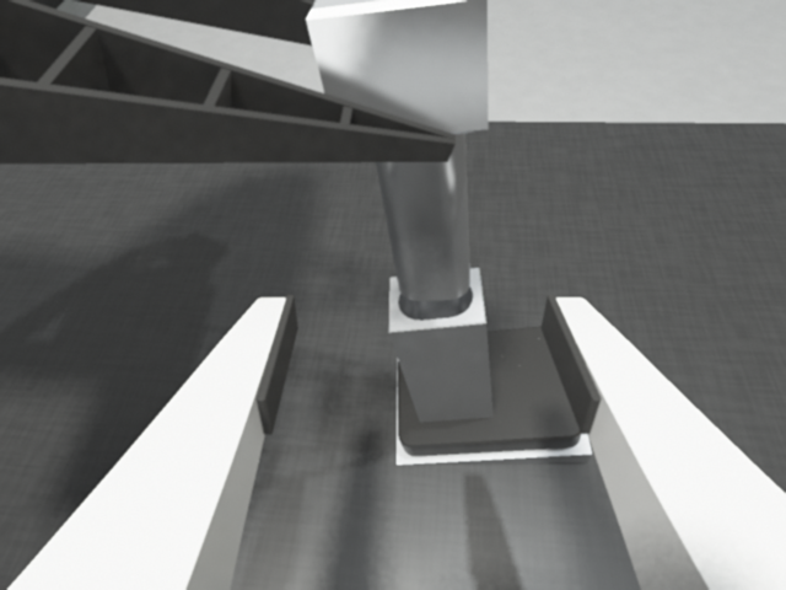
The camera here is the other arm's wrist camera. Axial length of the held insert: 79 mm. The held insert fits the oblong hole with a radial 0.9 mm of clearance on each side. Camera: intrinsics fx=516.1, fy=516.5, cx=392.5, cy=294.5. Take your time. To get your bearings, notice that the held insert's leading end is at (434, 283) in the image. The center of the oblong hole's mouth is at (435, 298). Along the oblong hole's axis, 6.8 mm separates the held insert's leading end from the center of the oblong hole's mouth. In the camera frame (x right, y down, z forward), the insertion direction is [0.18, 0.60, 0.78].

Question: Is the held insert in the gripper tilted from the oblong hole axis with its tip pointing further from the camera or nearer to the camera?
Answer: Nearer

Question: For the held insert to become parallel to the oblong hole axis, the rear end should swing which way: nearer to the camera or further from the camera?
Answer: Nearer

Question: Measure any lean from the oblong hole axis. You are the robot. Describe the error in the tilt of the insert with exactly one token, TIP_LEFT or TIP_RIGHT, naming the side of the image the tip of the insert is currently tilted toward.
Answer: TIP_LEFT

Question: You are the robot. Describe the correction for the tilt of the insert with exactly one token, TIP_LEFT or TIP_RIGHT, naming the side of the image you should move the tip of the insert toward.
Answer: TIP_RIGHT

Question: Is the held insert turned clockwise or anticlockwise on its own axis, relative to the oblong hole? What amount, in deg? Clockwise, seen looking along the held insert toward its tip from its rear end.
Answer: Clockwise, 3 degrees

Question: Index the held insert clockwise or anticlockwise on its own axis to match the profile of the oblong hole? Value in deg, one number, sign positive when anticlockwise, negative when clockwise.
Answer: 3

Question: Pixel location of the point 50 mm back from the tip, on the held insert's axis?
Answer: (416, 123)

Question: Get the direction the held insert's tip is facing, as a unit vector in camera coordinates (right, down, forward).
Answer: [0.13, 0.68, 0.72]

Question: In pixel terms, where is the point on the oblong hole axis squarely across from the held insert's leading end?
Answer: (432, 284)
